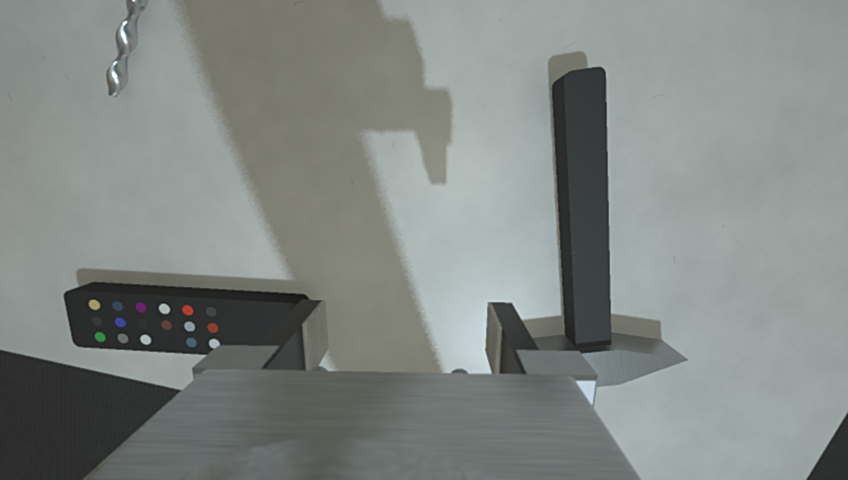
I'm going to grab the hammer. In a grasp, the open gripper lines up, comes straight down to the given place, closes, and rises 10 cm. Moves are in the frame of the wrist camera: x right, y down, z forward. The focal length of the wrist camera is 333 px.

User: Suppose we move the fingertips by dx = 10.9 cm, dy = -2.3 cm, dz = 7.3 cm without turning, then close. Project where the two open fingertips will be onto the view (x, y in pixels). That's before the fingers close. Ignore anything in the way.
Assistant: (533, 258) and (638, 259)

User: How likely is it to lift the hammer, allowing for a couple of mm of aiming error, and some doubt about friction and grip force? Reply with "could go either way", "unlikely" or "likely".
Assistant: could go either way

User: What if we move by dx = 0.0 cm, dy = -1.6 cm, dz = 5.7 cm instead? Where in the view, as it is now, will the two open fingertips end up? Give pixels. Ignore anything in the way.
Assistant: (355, 272) and (467, 273)

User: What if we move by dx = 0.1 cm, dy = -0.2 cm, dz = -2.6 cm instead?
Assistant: (308, 339) and (503, 342)
